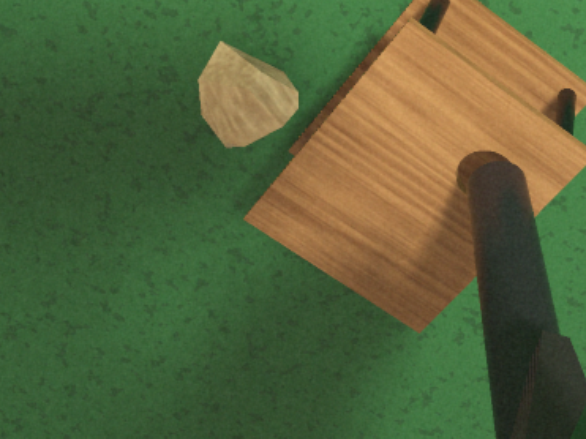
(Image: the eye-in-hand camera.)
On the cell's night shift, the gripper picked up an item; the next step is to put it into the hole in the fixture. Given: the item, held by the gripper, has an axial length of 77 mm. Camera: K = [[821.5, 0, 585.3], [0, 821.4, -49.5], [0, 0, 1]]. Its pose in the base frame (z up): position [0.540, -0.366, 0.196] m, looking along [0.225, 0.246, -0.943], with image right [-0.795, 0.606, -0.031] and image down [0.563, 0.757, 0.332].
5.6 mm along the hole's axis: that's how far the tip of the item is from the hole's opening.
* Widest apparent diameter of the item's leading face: 61 px
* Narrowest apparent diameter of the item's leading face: 47 px
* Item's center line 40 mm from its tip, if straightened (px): (467, 317)
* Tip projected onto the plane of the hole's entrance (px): (499, 171)
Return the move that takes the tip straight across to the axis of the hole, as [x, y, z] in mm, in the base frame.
[3.6, -0.6, 0.0]
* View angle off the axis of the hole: 36°
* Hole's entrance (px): (486, 176)
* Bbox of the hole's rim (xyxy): [455, 150, 516, 202]
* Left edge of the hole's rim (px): (456, 170)
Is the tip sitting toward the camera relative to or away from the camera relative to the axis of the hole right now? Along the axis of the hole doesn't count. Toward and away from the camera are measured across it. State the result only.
Toward
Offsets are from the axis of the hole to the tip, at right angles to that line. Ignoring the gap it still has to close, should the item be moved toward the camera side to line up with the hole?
No
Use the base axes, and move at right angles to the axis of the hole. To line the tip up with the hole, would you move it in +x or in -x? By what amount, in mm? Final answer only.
+x, 4 mm
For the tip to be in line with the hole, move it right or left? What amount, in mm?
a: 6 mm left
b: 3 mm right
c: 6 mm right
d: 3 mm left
d
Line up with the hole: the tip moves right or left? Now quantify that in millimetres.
Left, 3 mm
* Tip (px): (496, 185)
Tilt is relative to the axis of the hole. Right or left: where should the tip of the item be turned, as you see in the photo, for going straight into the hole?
right
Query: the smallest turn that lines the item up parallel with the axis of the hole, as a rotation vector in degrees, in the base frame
[12, 8, 0]
